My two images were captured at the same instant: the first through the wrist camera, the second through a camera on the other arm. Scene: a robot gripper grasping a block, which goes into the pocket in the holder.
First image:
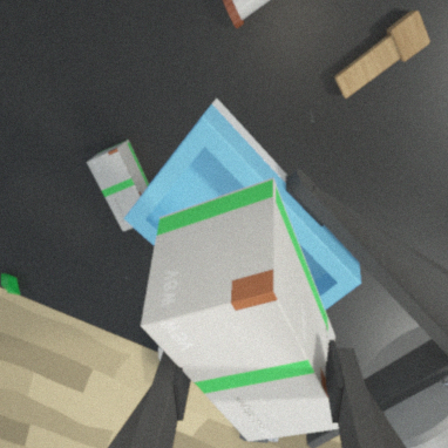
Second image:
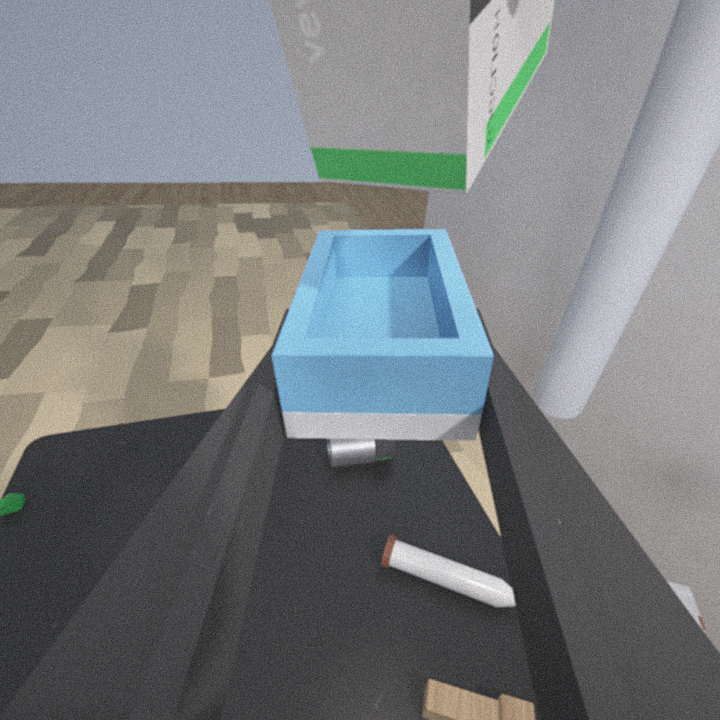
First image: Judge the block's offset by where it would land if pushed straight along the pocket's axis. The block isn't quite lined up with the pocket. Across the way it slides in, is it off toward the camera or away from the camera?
toward
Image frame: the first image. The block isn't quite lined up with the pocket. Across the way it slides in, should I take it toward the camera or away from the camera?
away
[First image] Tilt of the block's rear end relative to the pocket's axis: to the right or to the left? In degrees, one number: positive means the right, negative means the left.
9
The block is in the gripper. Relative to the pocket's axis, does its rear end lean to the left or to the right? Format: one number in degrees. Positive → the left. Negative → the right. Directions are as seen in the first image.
-9
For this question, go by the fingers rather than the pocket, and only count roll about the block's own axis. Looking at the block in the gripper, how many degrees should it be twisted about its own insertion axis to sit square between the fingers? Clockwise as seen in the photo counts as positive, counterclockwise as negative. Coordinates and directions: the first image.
21°
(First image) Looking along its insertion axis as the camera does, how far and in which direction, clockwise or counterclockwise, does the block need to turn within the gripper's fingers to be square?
It needs to turn 21° clockwise in the fingers.
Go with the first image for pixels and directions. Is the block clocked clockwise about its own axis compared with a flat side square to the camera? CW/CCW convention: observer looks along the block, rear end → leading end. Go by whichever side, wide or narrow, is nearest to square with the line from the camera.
no
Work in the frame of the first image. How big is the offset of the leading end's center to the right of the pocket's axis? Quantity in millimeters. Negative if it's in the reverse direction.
7
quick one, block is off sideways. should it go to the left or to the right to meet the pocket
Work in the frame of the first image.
to the left
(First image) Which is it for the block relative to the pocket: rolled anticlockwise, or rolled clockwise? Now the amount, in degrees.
clockwise, 26 degrees
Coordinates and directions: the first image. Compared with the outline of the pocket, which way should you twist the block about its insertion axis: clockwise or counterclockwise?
Twist it counterclockwise.
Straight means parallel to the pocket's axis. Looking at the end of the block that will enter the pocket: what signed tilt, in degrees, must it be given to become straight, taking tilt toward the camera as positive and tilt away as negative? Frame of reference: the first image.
-16°
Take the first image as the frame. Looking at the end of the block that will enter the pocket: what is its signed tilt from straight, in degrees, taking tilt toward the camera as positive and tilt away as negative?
16°
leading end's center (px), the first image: [259, 283]
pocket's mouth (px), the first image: [243, 251]
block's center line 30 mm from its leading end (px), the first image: [257, 376]
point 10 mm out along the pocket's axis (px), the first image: [239, 265]
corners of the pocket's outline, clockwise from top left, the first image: [204, 146], [338, 282], [273, 333], [145, 219]
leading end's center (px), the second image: [444, 111]
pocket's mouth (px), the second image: [381, 274]
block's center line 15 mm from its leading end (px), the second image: [442, 21]
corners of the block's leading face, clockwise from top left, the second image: [430, 59], [546, 53], [466, 195], [319, 182]
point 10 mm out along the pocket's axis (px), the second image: [381, 237]
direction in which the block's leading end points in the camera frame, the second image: [0.19, 0.60, 0.77]
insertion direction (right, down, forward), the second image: [0.03, 0.81, 0.59]
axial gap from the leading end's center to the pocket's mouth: 37 mm
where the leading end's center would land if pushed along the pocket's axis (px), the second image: [430, 275]
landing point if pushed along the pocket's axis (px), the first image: [271, 227]
